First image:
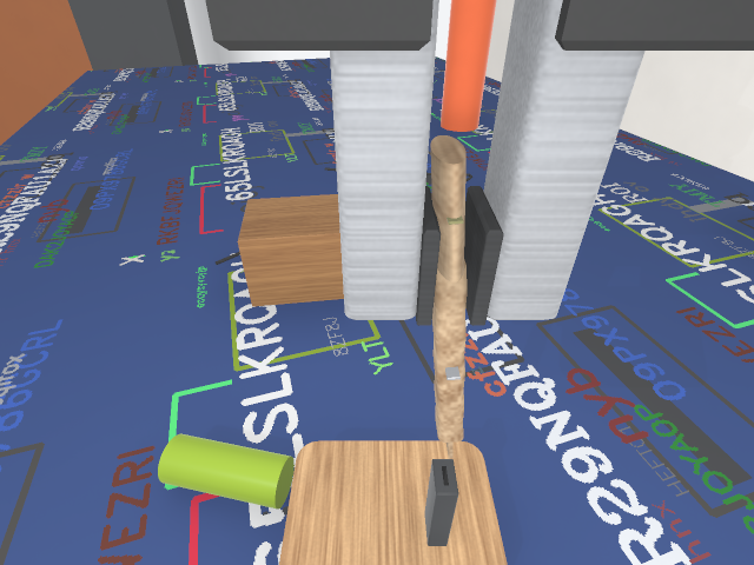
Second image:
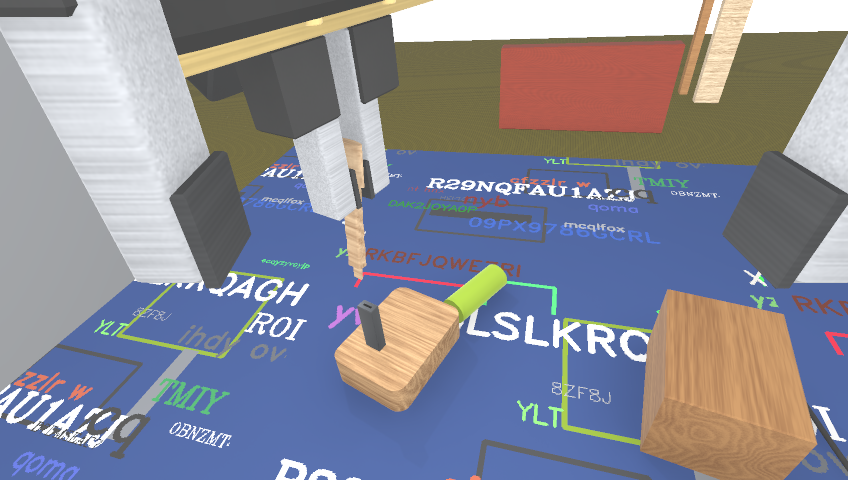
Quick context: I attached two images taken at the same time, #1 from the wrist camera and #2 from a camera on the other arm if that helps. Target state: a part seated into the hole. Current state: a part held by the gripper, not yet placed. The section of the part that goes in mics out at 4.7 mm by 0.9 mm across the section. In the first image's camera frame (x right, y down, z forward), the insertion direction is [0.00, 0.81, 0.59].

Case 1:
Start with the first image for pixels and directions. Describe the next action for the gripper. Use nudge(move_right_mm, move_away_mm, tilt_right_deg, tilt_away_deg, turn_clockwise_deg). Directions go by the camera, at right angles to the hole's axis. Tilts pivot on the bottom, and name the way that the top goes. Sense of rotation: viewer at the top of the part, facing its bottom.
nudge(0.2, 3.1, 6, -2, 0)
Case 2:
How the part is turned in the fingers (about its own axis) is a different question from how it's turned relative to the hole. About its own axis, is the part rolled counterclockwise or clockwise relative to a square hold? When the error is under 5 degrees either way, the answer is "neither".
neither
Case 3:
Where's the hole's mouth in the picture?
(445, 475)
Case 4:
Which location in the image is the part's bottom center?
(449, 449)
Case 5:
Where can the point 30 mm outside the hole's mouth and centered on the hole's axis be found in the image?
(458, 400)
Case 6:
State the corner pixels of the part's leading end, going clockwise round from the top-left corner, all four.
(445, 440), (449, 440), (452, 458), (448, 459)
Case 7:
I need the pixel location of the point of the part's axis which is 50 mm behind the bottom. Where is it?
(448, 256)
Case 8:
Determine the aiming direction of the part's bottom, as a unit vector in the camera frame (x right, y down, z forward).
[0.10, 0.84, 0.54]
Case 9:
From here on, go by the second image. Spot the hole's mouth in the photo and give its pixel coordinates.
(367, 305)
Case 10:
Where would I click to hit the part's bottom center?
(358, 277)
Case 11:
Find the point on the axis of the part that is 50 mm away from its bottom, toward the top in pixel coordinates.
(350, 182)
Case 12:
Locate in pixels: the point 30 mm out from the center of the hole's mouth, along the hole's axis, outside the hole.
(356, 259)
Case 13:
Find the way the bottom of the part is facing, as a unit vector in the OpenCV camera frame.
[-0.02, 0.83, 0.56]
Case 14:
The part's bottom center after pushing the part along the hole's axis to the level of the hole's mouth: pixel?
(364, 302)
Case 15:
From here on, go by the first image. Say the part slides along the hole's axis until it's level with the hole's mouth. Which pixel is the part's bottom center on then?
(442, 487)
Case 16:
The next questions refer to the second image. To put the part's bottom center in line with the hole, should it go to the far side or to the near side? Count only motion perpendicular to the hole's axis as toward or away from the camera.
near side
